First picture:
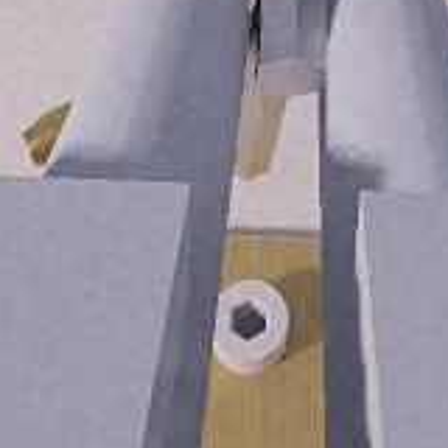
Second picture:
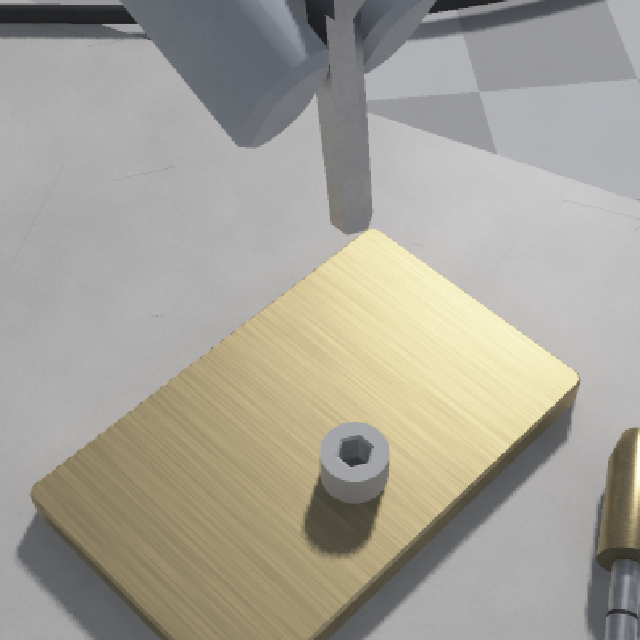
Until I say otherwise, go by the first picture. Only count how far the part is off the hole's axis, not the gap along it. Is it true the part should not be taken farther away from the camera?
No
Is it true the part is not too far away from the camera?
Yes
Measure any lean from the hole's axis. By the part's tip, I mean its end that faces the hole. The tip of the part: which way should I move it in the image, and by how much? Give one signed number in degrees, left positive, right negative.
-6°
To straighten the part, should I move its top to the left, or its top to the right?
Top to the left
